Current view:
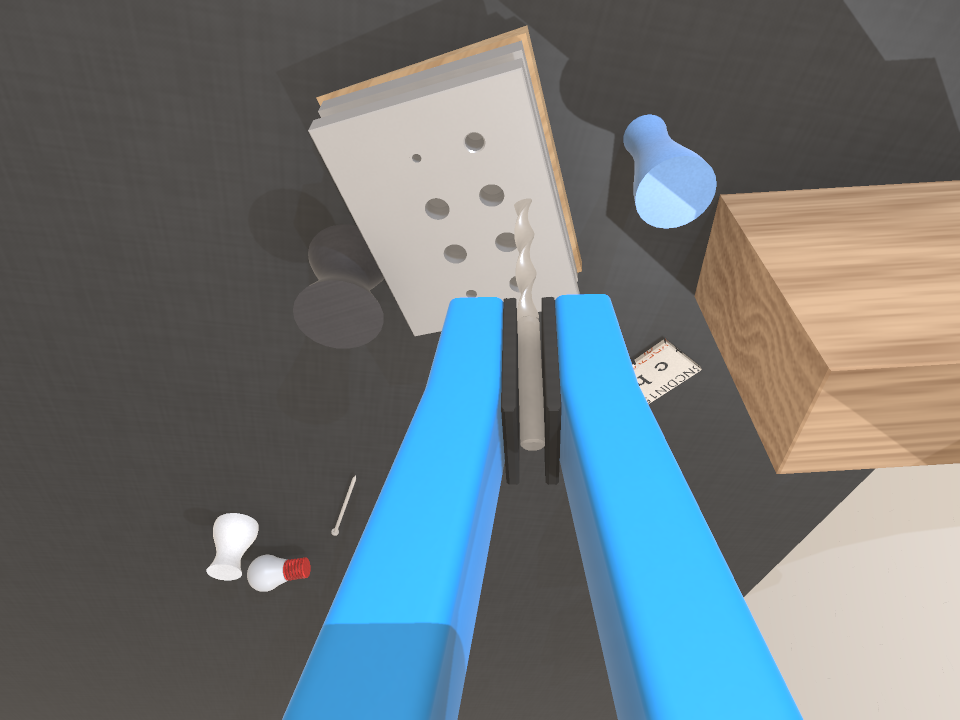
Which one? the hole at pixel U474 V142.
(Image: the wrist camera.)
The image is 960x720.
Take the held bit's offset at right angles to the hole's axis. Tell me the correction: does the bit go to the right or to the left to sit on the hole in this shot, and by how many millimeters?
To the left, 11.7 millimeters

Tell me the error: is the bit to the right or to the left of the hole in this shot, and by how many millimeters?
To the right, 11.7 millimeters

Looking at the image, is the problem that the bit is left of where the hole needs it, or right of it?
It's right of it.

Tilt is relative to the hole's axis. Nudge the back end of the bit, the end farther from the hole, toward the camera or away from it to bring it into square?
Toward the camera

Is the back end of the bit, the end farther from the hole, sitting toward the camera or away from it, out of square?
Away from it

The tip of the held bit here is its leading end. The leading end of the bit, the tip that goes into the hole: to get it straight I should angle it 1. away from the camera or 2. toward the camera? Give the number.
1

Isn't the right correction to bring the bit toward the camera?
No

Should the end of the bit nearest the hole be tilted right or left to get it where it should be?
right

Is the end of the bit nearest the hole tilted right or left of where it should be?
left
